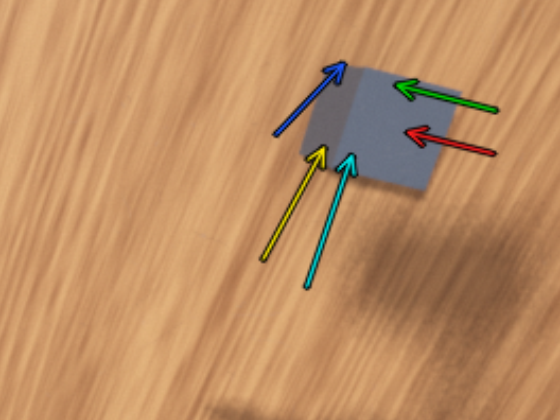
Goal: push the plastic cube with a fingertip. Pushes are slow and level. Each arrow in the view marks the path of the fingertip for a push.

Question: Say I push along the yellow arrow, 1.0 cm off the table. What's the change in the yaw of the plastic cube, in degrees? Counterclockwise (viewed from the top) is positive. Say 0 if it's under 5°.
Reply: -6
